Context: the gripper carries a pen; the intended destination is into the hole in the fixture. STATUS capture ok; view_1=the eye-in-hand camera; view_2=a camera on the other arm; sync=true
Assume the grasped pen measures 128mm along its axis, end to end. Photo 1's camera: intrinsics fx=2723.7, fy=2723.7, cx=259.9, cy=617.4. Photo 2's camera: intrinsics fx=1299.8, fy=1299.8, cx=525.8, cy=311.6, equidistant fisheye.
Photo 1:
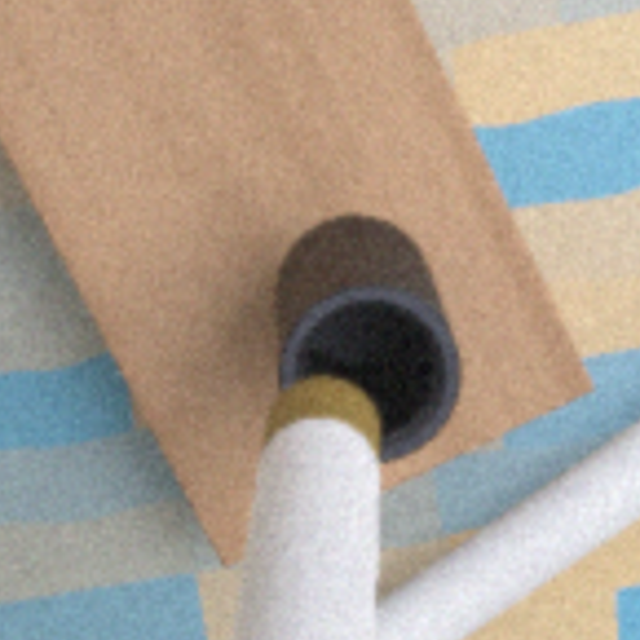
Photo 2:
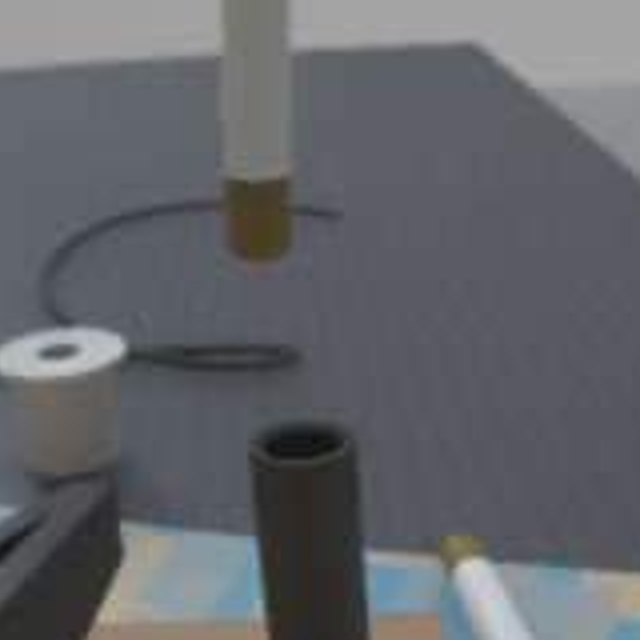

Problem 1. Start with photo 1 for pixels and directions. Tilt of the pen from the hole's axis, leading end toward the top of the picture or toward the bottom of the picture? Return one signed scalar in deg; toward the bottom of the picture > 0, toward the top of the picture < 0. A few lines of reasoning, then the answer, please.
Leading end at (322, 429)
30 mm back along its center line: (311, 548)
If it were straight, that would be at (331, 519)
The difference has a component of 29.6 px toward the bottom of the picture
At about 12.96 px/mm, that's 29.6 / 12.96 = 2.3 mm
Its rear end leans asin(2.3 / 30) = 4° that way, so its leading end points toward the top of the picture
Answer: -4

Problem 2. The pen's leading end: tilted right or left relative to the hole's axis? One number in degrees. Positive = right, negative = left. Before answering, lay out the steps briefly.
Leading end at (322, 429)
30 mm back along its center line: (311, 548)
If it were straight, that would be at (331, 519)
The difference has a component of 19.7 px left
At about 13.41 px/mm, that's 19.7 / 13.41 = 1.5 mm
Its rear end leans asin(1.5 / 30) = 3° that way, so its leading end points right
Answer: 3

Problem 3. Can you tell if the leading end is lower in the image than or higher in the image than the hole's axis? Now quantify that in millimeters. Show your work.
Leading end at (322, 429), hole at (370, 376)
Gap along the axis ≈ 32.6 mm
Pushed straight in, it lands at (315, 354)
Its miss has a component of 21.7 px toward the top of the picture
Scale that way ≈ 10.2 px/mm
Offset = 21.7 / 10.2 = 2.1 mm
Answer: 2.1 mm higher
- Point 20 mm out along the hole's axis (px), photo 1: (378, 421)
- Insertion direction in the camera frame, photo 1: [0.00, -0.29, 0.96]
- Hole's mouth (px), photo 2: (302, 440)
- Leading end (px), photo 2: (259, 253)
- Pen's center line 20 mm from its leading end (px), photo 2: (256, 123)
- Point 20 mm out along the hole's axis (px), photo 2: (293, 322)
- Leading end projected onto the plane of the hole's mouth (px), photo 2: (274, 451)
